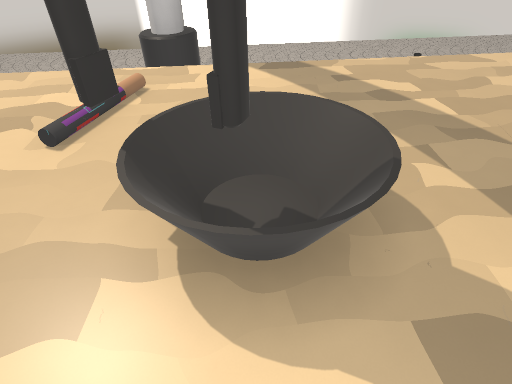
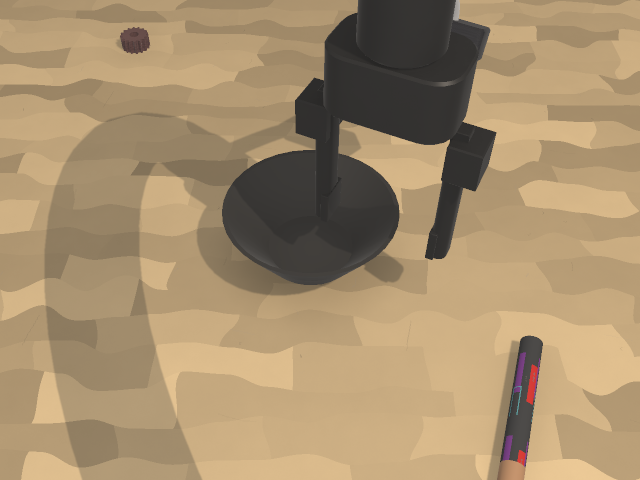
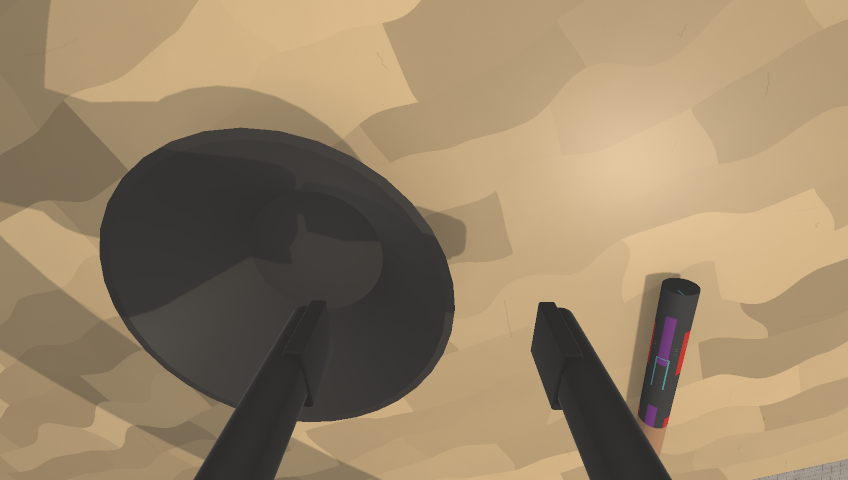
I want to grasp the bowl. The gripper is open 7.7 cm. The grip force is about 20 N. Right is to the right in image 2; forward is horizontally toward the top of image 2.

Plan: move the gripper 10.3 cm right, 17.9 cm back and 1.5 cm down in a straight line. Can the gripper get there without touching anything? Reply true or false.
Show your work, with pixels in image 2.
Path of the gripper's tip: [381, 229] to [570, 470]
Height above the table: 5.5 cm to 4.0 cm
Nothing is in the way.
Answer: true
